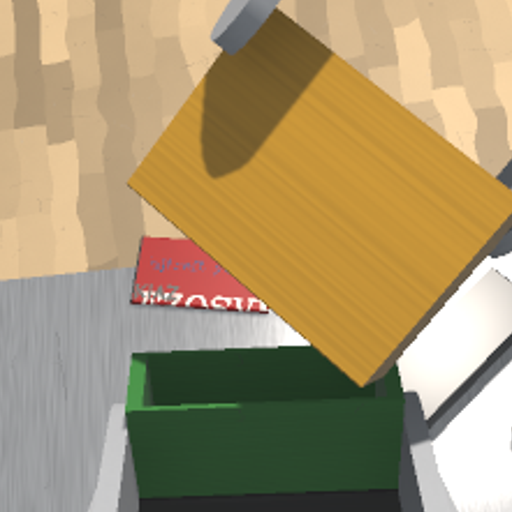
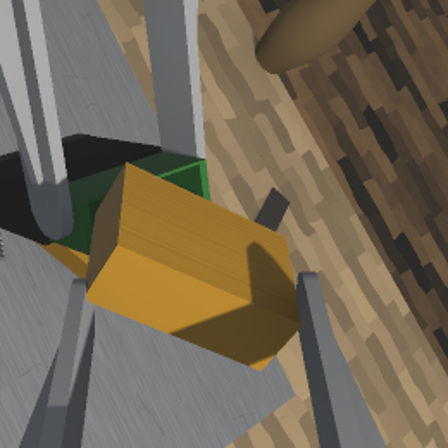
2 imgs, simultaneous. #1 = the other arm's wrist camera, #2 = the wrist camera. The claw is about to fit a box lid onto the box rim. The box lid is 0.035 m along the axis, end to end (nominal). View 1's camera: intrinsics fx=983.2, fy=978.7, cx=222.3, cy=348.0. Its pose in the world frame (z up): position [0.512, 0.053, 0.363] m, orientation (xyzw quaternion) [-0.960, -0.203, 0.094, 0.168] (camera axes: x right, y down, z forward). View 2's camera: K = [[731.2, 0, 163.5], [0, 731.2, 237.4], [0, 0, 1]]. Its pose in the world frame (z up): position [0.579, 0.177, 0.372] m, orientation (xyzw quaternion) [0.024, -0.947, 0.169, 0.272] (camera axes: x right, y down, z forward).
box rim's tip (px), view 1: (262, 375)
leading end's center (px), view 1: (256, 282)
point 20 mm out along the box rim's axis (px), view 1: (258, 278)
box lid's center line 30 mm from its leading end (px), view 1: (377, 130)
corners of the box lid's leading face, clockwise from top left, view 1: (125, 184), (169, 194), (382, 377), (360, 388)
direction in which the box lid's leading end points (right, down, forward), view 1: [-0.60, 0.76, 0.26]
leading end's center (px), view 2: (191, 224)
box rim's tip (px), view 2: (150, 204)
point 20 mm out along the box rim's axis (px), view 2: (196, 216)
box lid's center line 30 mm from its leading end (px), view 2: (193, 298)
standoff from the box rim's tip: 17 mm
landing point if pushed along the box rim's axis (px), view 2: (152, 213)
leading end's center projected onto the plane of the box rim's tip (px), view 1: (260, 364)

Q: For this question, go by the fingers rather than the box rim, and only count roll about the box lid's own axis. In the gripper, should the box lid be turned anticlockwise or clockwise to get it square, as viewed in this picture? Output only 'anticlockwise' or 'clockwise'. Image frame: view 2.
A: anticlockwise

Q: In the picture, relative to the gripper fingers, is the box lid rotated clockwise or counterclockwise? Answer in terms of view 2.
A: It's rotated clockwise.

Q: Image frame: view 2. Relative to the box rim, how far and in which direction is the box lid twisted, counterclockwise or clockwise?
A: It's twisted 31° clockwise.

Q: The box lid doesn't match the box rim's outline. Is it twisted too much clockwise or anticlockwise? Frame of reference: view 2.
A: clockwise

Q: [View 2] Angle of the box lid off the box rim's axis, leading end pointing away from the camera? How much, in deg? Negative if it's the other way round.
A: 31

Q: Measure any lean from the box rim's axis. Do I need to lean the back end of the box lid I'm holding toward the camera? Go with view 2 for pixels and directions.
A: No.

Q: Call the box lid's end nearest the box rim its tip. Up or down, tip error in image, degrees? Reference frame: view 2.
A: Up 34°

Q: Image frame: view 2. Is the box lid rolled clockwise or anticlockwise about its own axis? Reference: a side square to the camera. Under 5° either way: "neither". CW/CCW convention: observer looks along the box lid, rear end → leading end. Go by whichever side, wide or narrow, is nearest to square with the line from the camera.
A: clockwise

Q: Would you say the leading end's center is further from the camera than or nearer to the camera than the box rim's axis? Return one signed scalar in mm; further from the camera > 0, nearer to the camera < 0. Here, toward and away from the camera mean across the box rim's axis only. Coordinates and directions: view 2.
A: 2

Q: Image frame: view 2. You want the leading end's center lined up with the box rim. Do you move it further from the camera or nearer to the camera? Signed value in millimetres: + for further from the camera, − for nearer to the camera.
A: -2

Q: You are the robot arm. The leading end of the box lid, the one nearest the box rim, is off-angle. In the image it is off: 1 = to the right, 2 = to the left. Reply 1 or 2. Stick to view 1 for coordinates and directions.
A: 2
